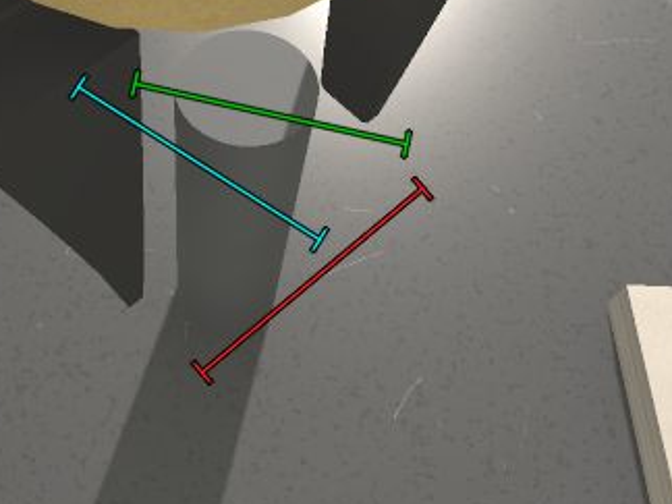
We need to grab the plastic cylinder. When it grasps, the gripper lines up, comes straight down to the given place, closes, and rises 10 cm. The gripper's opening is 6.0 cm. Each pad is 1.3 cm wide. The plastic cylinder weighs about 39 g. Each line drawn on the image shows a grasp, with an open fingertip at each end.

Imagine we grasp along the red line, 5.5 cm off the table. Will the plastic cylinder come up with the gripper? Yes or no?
No
